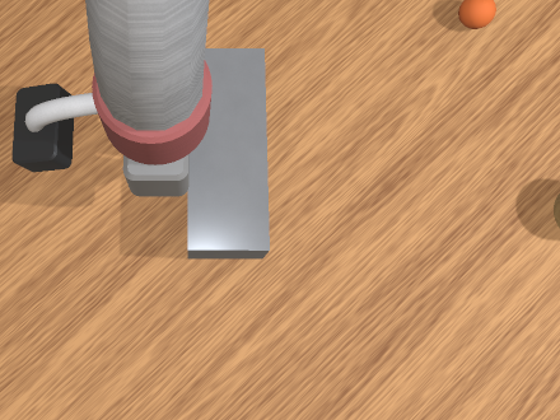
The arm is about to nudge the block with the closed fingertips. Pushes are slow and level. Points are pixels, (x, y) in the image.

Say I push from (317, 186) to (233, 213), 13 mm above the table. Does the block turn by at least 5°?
Yes
